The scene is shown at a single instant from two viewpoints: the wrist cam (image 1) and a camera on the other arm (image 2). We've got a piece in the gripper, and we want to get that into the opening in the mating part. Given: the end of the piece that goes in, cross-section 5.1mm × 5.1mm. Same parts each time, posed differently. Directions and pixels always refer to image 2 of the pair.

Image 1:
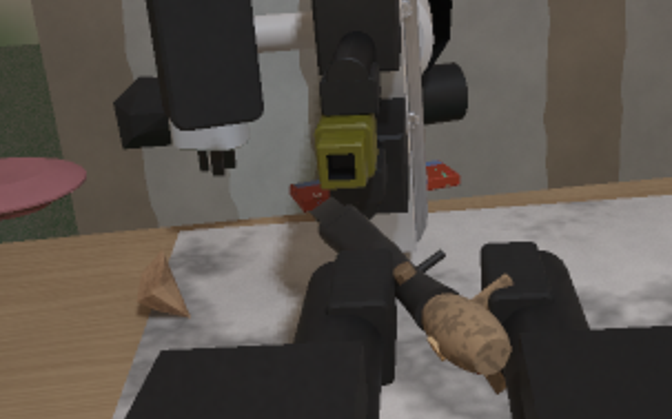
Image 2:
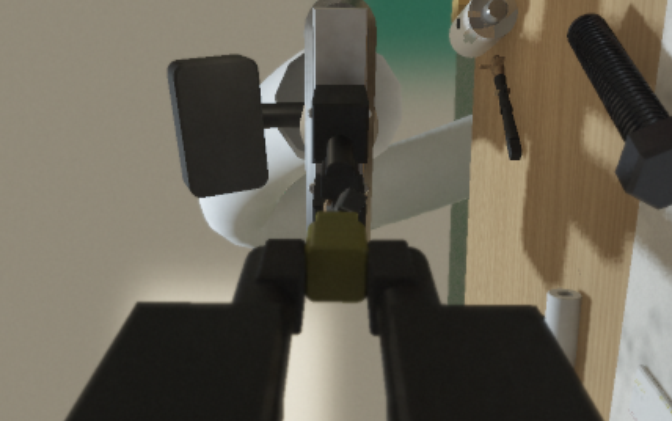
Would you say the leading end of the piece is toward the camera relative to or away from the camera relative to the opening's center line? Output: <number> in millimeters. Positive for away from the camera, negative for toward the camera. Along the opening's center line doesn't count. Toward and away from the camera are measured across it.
-2
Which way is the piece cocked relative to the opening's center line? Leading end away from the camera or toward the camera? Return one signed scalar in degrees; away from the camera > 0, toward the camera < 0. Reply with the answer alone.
-21
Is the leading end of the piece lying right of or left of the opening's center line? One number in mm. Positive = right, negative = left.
5

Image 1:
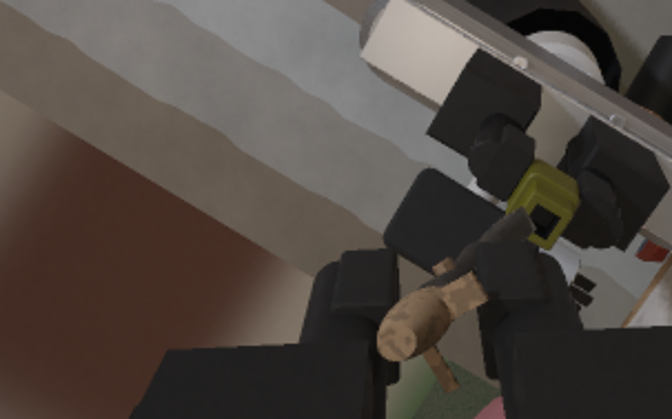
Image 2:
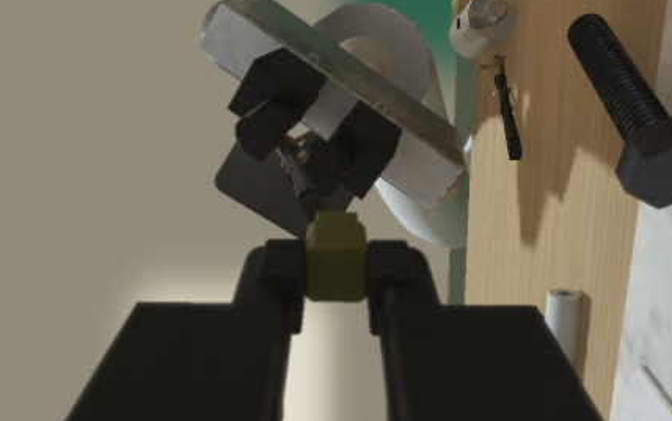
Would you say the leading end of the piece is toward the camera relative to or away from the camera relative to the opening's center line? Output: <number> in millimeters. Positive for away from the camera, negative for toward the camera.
0
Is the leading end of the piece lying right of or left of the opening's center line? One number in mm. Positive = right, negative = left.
-5
